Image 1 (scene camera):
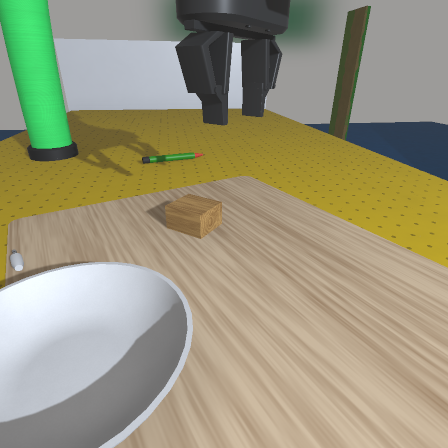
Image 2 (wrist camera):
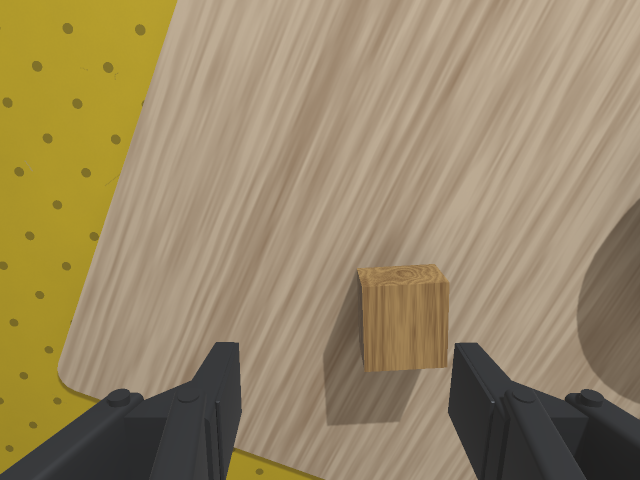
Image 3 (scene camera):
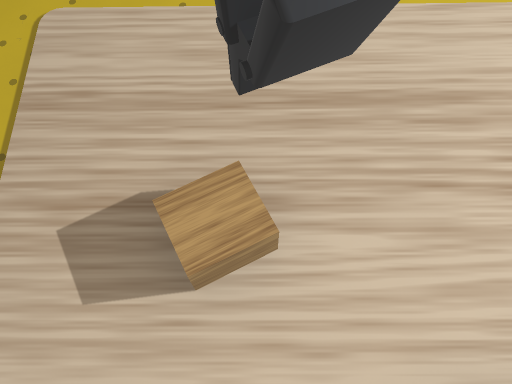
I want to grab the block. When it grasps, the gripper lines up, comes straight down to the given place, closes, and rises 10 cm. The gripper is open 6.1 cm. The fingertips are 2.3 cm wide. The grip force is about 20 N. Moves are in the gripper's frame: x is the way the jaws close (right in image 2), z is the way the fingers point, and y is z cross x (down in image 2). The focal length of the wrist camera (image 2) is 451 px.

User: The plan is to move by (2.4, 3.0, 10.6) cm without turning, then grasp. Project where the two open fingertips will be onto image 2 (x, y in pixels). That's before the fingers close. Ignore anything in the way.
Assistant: (317, 314) and (431, 314)

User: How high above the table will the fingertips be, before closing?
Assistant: 0.7 cm

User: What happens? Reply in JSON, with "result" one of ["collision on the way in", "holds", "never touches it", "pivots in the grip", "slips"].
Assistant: {"result": "collision on the way in"}

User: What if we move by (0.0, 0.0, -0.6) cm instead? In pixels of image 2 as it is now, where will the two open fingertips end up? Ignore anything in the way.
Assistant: (237, 389) and (457, 389)
